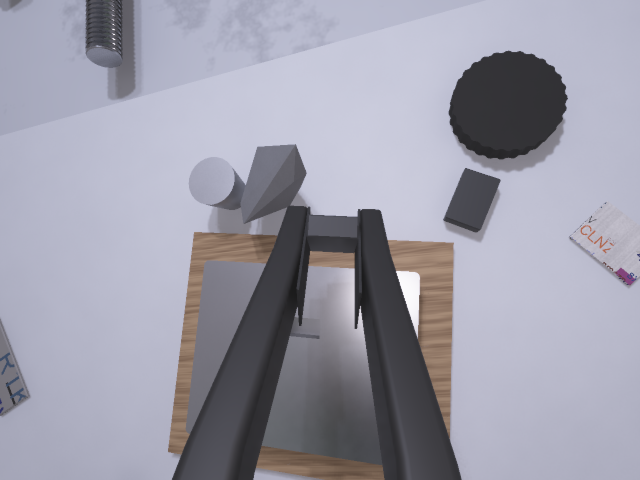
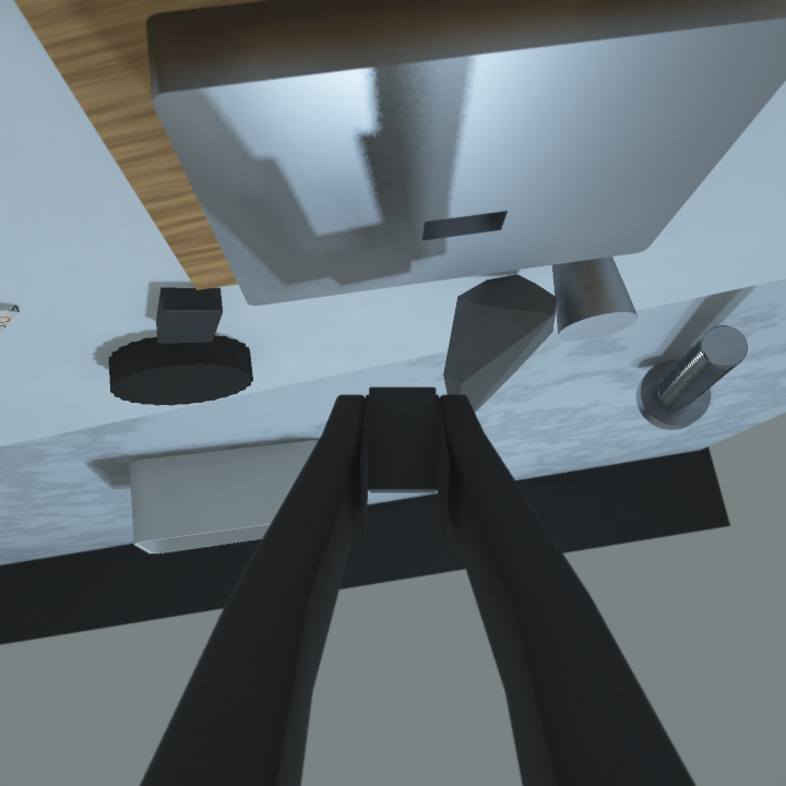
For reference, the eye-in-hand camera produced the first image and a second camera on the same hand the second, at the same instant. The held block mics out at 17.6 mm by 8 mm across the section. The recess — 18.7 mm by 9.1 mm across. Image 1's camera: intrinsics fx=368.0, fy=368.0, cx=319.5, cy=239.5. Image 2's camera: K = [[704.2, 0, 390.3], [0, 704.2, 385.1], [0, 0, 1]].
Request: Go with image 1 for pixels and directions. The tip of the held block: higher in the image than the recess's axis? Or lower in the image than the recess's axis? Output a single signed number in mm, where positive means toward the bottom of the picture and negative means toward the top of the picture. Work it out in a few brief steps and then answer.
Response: Tip at (332, 242), recess at (300, 327)
Gap along the axis ≈ 25.9 mm
Pushed straight in, it lands at (341, 250)
Its miss has a component of 76.7 px toward the top of the picture
Scale that way ≈ 2.11 px/mm
Offset = 76.7 / 2.11 = 36.4 mm
Answer: -36.4
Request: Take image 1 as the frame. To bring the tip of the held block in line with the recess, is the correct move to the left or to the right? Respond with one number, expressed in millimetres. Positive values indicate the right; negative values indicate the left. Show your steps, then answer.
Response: Tip at (332, 242), recess at (300, 327)
Gap along the axis ≈ 25.9 mm
Pushed straight in, it lands at (341, 250)
Its miss has a component of 40.6 px to the right
Scale that way ≈ 2.06 px/mm
Offset = 40.6 / 2.06 = 19.7 mm
Answer: -19.7
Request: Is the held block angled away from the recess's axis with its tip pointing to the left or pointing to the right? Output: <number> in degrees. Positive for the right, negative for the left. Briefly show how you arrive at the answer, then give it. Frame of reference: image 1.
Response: Tip at (332, 242)
20 mm back along its center line: (332, 231)
If it were straight, that would be at (323, 235)
The difference has a component of 8.7 px to the right
At about 2.75 px/mm, that's 8.7 / 2.75 = 3.2 mm
Its tail end leans asin(3.2 / 20) = 9° that way, so its tip points to the left
Answer: -9
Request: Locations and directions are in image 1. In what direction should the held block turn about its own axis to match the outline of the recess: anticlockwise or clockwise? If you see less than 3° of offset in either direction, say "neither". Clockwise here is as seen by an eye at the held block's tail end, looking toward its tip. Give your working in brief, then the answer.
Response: Across its tip, its midline runs from (312, 242) to (352, 243)
Matched to the recess, that would run from (312, 241) to (352, 244)
So it's rolled about 1° anticlockwise
Answer: neither
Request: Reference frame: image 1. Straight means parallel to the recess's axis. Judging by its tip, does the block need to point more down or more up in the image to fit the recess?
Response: up
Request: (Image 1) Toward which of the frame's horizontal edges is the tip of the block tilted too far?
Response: Toward the bottom edge
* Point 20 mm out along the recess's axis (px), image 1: (289, 331)
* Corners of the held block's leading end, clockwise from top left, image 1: (313, 233), (353, 235), (352, 252), (312, 250)
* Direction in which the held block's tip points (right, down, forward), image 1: [0.03, 0.21, 0.98]
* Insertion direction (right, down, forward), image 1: [0.19, 0.15, 0.97]
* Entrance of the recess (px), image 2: (464, 226)
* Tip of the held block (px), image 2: (402, 389)
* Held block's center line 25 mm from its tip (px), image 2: (402, 483)
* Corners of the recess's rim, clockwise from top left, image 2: (424, 221), (507, 210), (501, 230), (422, 240)
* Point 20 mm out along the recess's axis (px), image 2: (480, 307)
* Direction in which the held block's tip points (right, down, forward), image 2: [0.00, -0.98, 0.19]
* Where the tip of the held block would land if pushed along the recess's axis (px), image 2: (387, 299)
